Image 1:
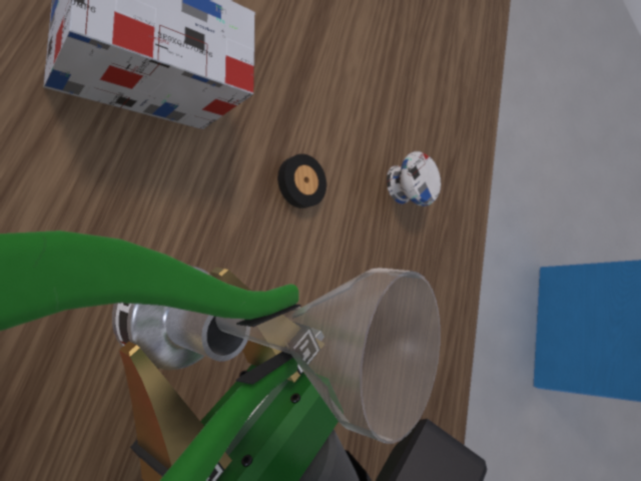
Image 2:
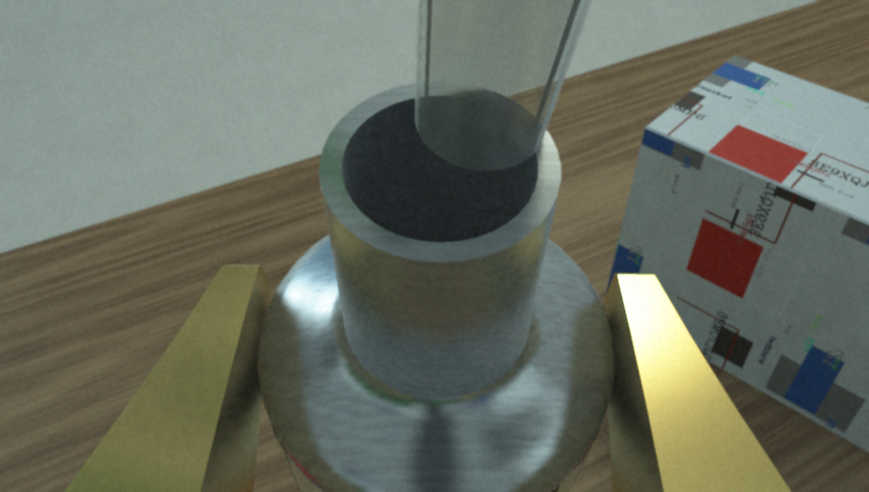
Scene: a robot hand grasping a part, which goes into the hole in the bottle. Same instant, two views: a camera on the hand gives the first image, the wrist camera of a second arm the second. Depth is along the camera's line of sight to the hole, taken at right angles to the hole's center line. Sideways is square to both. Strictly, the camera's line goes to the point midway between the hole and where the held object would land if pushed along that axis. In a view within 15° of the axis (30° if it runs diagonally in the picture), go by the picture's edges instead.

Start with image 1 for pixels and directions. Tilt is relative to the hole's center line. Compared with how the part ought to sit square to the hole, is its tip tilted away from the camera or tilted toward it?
Toward it
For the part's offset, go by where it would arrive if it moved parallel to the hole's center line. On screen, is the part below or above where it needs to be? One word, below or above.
above
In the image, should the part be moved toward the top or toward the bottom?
Bottom
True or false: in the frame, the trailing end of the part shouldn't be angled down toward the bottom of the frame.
False
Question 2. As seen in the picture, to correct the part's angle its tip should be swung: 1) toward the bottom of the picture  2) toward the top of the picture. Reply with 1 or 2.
2
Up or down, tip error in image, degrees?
Down 2.0°
